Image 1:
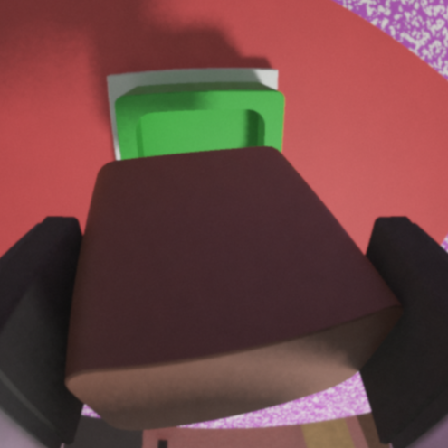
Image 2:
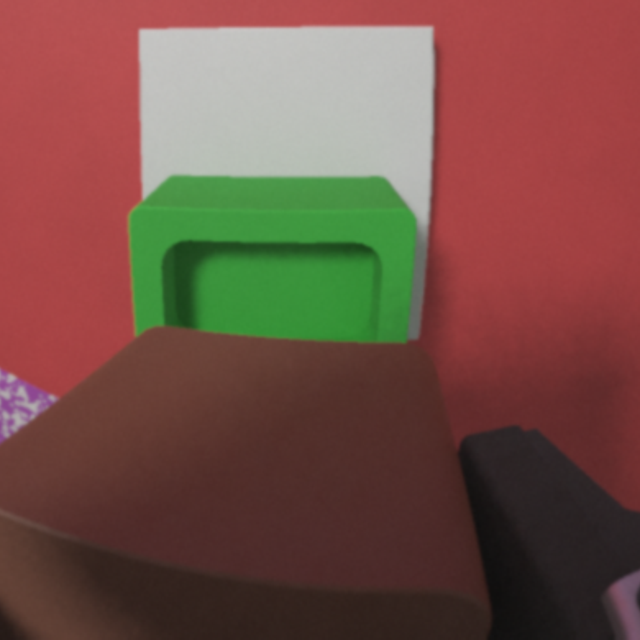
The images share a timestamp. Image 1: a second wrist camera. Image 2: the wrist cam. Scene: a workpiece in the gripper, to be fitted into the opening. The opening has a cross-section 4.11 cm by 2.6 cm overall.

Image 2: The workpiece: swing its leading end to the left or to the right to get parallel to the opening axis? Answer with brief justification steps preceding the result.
Leading end at (277, 419)
30 mm back along its center line: (215, 575)
If it were straight, that would be at (261, 604)
The difference has a component of 49.6 px to the left
At about 11.98 px/mm, that's 49.6 / 11.98 = 4.1 mm
Its rear end leans asin(4.1 / 30) = 8° that way, so its leading end points to the right
Answer: Left

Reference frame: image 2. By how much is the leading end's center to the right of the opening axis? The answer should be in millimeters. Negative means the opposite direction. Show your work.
Leading end at (277, 419), opening at (270, 306)
Gap along the axis ≈ 35.6 mm
Pushed straight in, it lands at (283, 306)
Its miss has a component of 13.2 px to the right
Scale that way ≈ 5.35 px/mm
Offset = 13.2 / 5.35 = 2.5 mm
Answer: 2.5

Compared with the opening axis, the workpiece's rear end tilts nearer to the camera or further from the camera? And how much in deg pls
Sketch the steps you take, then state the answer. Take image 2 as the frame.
If it were straight, the workpiece would be seen about 37° from end-on
It's seen about 31° from end-on
Its rear end leans 37 - 31 = 6° nearer to the camera, so its leading end points further from the camera
Answer: Nearer, 6°
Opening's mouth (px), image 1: (201, 150)
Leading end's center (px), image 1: (194, 202)
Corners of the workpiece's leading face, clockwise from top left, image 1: (91, 162), (286, 144), (274, 232), (115, 253)
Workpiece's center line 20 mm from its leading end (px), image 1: (212, 270)
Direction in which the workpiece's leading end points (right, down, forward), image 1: [-0.23, -0.57, 0.79]
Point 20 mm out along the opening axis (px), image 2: (264, 360)
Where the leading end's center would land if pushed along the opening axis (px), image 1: (193, 150)
